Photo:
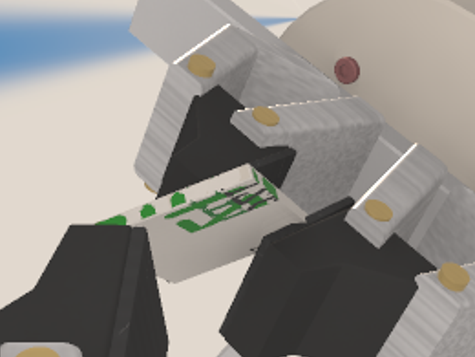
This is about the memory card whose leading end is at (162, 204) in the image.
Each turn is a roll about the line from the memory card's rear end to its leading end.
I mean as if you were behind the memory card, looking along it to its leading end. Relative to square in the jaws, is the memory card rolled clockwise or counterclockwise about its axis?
Counterclockwise

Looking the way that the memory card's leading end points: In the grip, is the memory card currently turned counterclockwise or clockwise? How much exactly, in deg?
30 degrees counterclockwise

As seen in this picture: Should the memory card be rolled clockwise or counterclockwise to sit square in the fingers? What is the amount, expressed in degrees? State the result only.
30 degrees counterclockwise

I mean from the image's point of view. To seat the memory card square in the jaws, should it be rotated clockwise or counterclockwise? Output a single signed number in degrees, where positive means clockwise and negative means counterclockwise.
-30

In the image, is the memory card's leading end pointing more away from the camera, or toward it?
Toward
